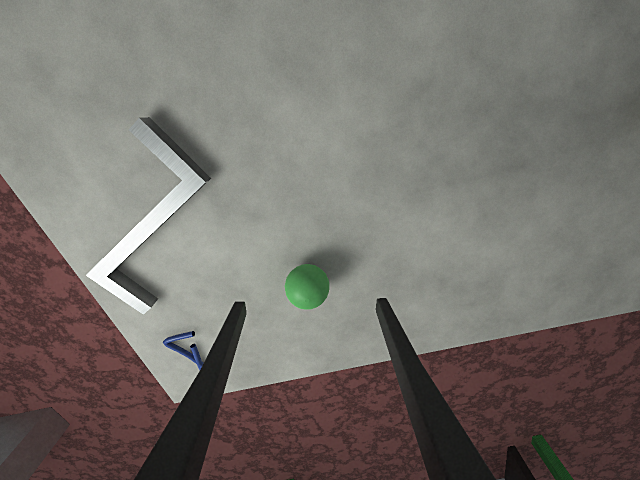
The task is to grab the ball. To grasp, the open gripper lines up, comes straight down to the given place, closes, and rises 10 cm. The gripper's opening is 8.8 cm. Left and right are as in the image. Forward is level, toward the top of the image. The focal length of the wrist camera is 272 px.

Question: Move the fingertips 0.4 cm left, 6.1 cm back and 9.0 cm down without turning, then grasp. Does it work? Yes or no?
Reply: Yes

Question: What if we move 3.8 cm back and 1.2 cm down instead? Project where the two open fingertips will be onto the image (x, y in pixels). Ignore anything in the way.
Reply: (255, 335) and (368, 332)

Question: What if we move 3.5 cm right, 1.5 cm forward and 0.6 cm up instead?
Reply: (297, 293) and (435, 290)

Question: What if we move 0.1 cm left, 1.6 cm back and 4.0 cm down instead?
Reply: (256, 290) and (362, 288)

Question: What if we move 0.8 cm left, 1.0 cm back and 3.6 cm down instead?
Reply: (247, 288) and (355, 286)
